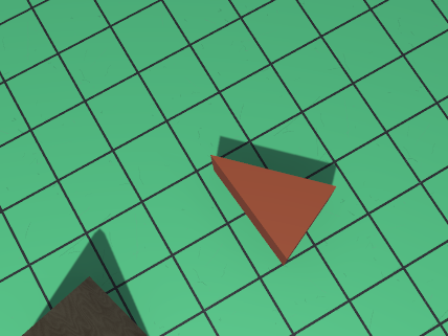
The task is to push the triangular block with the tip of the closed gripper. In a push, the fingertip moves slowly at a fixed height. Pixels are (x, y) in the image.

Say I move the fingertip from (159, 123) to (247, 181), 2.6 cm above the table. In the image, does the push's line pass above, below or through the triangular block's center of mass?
Through it

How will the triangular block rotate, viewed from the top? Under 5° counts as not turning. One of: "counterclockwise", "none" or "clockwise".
none
